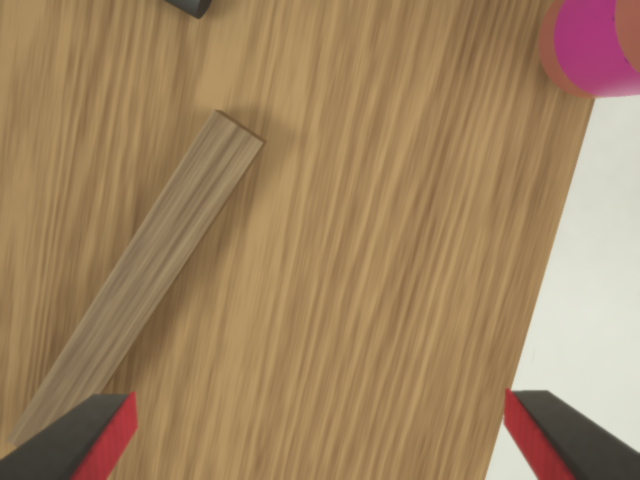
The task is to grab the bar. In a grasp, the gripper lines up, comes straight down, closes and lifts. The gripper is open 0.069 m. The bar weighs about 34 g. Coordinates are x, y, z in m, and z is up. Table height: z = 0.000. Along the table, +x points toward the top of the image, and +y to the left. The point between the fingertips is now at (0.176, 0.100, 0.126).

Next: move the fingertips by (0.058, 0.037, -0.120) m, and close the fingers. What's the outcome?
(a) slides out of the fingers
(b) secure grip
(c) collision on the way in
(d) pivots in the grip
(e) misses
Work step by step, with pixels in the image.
Open fingertips: (125, 108) and (313, 106)
Their height above the table: 0.006 m
Way in: clear.
The fingers overlap it by 0.013 m from their tips.
They meet a corner or a slope.
That's too steep for friction to hold.
Answer: a
